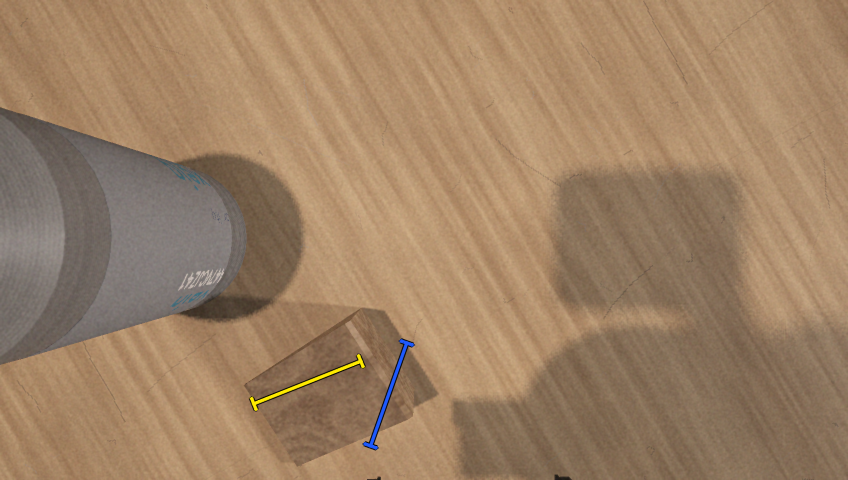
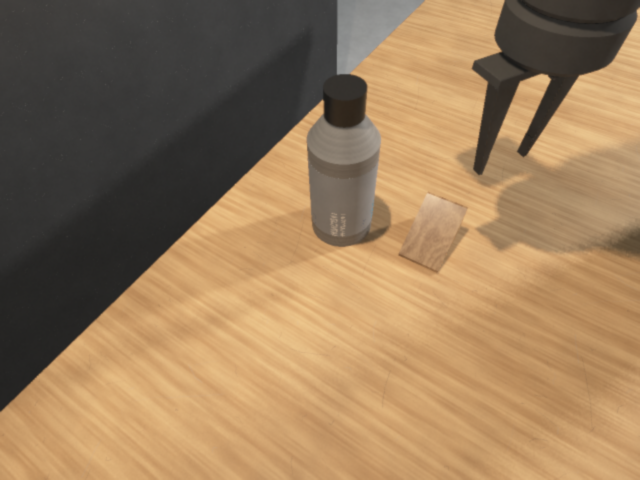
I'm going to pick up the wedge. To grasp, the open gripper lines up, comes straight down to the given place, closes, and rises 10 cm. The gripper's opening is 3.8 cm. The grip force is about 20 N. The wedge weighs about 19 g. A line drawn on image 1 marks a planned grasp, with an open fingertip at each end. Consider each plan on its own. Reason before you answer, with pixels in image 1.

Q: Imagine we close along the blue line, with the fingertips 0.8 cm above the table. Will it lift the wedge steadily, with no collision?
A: Open fingertips: [370, 445] and [406, 342]
Way in: clear.
The fingers overlap it by 2.3 cm from their tips.
They meet a corner or a slope.
That's too steep for friction to hold.
Answer: No.

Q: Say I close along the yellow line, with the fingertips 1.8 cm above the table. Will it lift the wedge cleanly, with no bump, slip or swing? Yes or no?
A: Open fingertips: [253, 403] and [360, 361]
Way in: a finger hits the wedge at [359, 359].
Answer: No
